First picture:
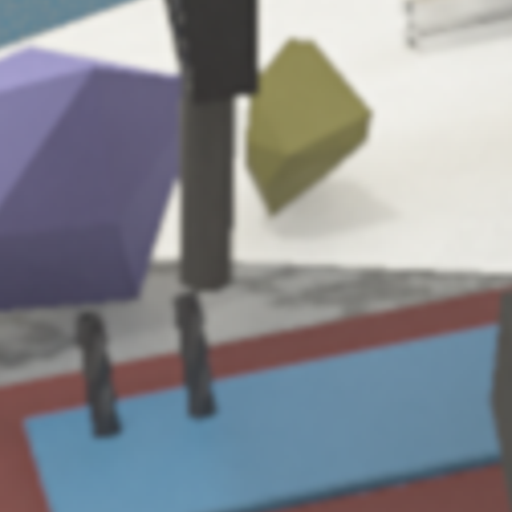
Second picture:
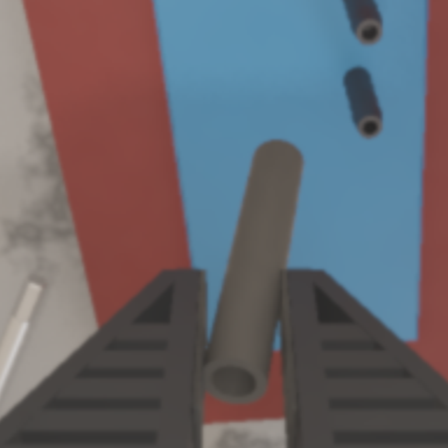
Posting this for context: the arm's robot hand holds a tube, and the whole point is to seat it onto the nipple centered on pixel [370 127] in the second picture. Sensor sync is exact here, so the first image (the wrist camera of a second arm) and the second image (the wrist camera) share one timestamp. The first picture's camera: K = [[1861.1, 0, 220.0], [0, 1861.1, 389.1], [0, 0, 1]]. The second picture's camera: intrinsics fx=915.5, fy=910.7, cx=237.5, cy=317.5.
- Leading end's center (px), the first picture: x=205, y=281
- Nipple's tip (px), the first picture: x=186, y=296
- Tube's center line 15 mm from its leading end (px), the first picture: x=207, y=189
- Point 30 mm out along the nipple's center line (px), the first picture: x=160, y=112
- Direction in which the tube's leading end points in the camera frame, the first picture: [-0.02, 0.86, 0.51]
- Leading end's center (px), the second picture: x=278, y=160
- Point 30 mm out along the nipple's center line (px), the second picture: x=395, y=219
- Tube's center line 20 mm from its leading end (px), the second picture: x=262, y=238
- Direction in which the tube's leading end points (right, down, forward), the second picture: [0.14, -0.69, 0.71]
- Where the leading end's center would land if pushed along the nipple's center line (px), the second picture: x=276, y=140
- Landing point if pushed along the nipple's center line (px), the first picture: x=211, y=327
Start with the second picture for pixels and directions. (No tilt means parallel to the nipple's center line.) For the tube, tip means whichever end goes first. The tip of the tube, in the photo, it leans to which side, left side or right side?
right
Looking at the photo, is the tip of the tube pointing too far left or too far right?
It's pointing too far right.
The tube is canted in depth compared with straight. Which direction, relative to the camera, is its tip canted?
Toward the camera
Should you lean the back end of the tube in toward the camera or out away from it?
toward
